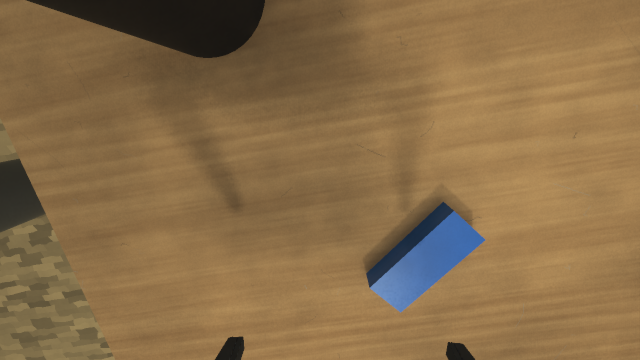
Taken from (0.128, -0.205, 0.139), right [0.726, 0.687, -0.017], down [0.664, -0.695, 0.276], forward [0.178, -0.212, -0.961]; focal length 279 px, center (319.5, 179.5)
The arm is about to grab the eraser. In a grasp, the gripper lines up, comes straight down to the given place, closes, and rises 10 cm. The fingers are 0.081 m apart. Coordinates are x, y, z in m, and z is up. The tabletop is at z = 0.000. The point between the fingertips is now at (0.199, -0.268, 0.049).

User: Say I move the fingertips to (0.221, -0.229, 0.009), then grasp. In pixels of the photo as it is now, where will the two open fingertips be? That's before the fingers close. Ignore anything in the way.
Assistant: (344, 258) and (499, 262)

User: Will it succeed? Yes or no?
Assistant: Yes

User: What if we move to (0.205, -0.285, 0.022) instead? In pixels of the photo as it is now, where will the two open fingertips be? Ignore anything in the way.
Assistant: (246, 322) and (404, 326)

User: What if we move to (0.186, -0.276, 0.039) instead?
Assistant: (218, 315) and (404, 320)

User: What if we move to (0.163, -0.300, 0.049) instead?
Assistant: (125, 336) and (325, 342)

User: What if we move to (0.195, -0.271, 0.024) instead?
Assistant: (249, 298) and (416, 302)

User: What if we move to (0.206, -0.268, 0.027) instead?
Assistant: (269, 311) and (436, 316)

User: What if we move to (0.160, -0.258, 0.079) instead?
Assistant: (125, 330) and (429, 338)

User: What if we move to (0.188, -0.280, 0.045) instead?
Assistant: (208, 335) and (402, 340)

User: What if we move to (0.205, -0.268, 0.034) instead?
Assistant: (263, 322) and (441, 326)
